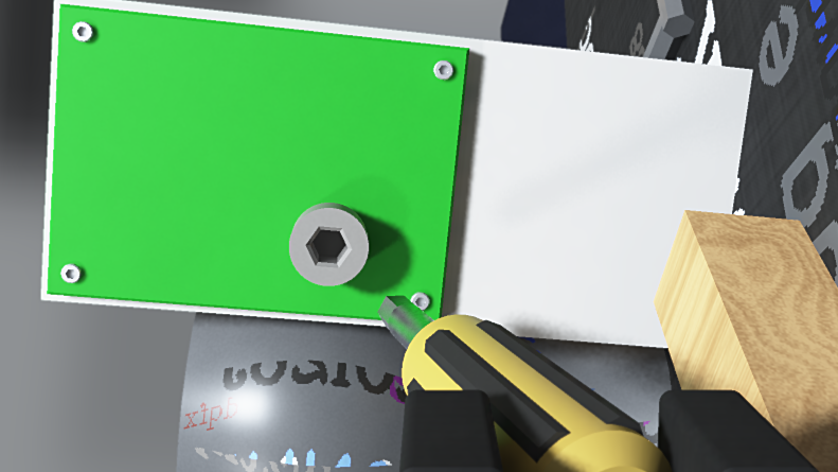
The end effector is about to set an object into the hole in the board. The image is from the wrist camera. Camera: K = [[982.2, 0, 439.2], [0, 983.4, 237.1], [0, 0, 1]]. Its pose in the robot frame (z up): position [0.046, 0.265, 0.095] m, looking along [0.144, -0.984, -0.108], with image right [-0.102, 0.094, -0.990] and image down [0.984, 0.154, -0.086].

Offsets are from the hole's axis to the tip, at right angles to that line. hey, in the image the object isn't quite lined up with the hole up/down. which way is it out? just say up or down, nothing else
down
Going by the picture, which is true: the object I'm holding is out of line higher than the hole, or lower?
lower
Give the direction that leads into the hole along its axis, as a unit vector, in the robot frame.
[0.00, -1.00, 0.00]
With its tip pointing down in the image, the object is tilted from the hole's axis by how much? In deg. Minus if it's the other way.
-1
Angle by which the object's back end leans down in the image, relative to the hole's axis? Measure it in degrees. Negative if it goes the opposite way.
1
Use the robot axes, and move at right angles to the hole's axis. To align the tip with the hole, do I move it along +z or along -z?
+z
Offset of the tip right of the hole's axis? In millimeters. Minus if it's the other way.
13.5
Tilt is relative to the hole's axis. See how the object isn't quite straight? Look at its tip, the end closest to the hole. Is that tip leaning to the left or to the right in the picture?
Left
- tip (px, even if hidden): (394, 310)
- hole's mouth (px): (328, 247)
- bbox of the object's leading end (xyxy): [380, 296, 408, 324]
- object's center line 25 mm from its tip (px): (427, 342)
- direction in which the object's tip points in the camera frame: [-0.29, -0.16, 0.94]
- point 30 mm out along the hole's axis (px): (326, 273)
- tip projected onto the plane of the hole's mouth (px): (391, 296)
